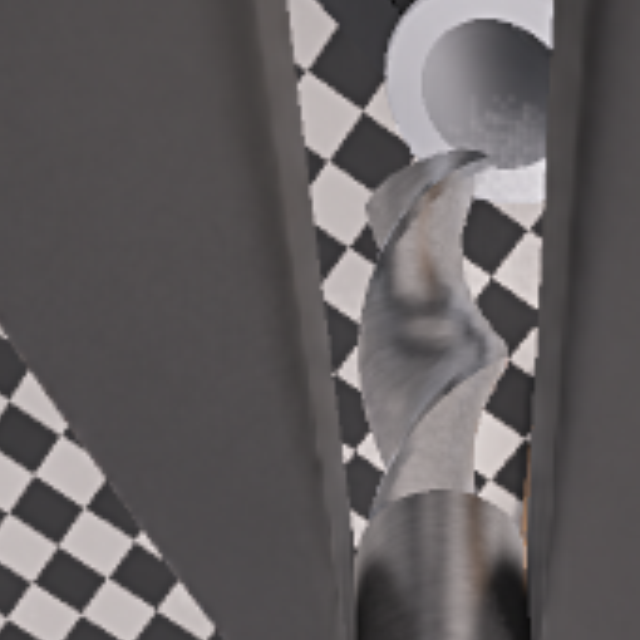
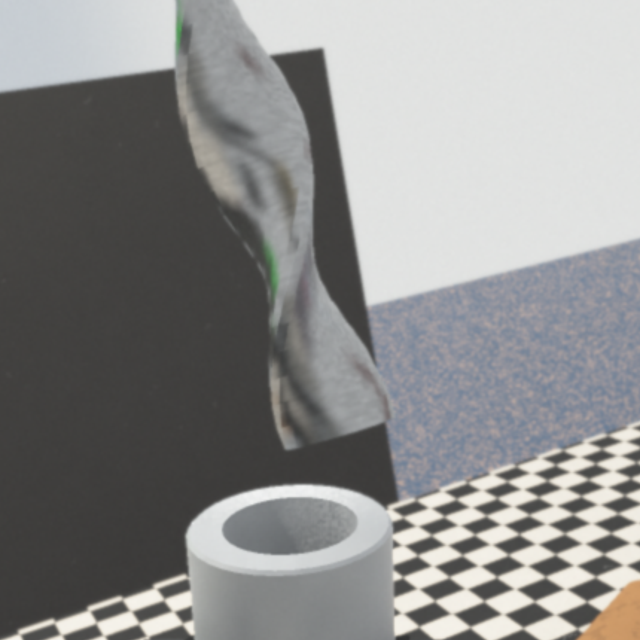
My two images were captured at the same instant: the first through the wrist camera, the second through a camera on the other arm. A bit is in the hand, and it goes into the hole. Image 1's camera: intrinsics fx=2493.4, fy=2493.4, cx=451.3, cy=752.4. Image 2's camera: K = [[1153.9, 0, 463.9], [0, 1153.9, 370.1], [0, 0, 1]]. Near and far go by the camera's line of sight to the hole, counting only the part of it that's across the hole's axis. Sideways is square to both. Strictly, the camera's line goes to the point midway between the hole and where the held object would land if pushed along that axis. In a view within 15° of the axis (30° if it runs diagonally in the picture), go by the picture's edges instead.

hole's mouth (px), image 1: (495,95)
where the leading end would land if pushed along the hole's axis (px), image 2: (343,512)
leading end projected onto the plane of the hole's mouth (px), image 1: (461,142)
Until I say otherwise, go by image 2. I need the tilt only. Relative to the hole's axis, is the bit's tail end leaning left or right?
left
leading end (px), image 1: (427,187)
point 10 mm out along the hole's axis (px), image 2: (286,438)
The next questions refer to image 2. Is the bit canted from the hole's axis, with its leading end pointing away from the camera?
no
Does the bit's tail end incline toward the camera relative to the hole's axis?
no
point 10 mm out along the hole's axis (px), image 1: (460,142)
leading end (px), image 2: (340,433)
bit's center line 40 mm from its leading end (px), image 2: (227,73)
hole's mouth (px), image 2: (290,524)
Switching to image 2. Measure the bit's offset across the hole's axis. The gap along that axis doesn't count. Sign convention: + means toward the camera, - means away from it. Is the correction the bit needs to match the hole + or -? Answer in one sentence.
The correction is +.
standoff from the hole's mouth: 9.4 mm
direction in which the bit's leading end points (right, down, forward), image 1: [-0.03, -0.68, 0.73]
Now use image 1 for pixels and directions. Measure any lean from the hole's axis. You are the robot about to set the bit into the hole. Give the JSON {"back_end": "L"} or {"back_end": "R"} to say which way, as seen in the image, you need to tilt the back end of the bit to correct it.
{"back_end": "L"}
